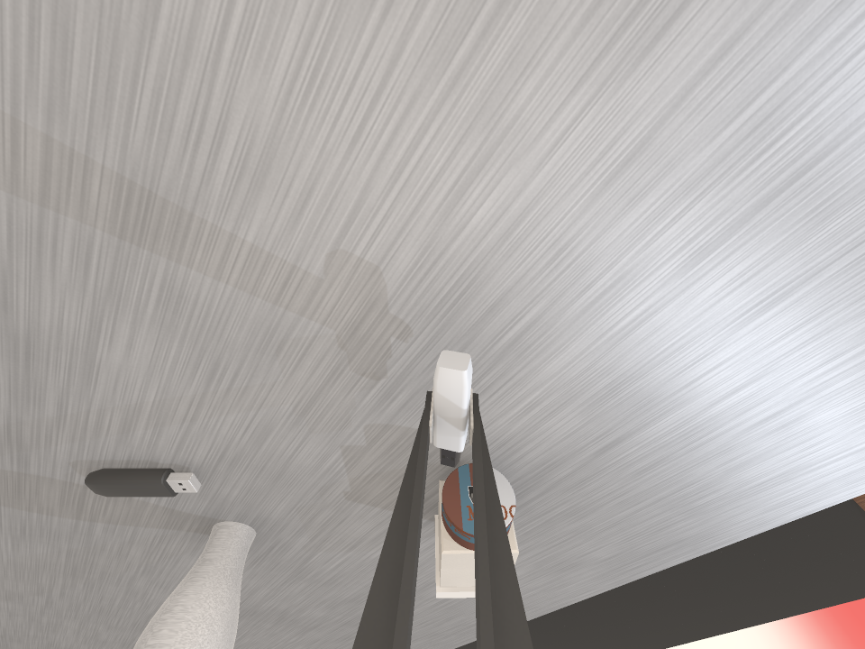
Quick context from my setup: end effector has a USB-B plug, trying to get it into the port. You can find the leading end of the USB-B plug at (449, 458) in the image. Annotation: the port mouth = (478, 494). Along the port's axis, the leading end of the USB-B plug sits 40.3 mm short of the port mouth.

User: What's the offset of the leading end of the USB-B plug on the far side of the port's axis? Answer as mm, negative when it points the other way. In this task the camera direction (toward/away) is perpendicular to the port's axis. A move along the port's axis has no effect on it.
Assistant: -9.4
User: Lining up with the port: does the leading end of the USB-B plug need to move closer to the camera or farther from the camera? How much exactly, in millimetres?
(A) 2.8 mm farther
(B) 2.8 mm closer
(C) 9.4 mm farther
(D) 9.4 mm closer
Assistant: C
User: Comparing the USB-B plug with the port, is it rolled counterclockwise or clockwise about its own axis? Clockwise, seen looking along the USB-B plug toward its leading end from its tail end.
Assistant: clockwise
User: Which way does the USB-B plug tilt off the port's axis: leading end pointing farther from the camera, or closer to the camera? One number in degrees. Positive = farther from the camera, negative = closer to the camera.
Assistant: -1
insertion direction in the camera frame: [-0.01, 0.81, 0.59]
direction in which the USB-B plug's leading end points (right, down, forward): [0.00, 0.82, 0.58]
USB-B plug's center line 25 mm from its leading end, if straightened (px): (452, 417)
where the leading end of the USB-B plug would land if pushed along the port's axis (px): (446, 508)
